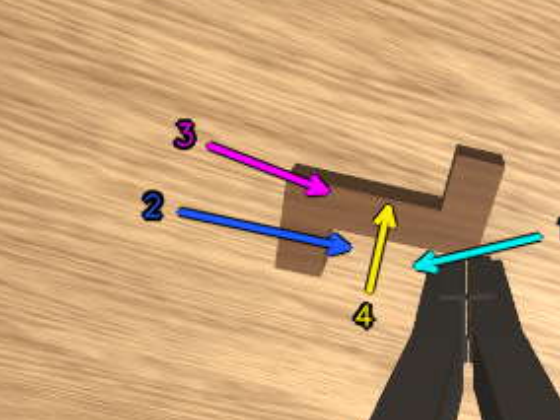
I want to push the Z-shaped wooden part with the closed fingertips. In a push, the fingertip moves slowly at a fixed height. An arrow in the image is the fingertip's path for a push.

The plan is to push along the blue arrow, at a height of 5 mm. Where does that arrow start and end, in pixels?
From (180, 211) to (347, 247)

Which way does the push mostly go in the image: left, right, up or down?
right

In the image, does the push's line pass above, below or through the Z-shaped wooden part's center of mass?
Below it

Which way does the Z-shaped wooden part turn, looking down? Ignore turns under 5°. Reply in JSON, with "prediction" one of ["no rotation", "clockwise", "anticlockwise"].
{"prediction": "anticlockwise"}
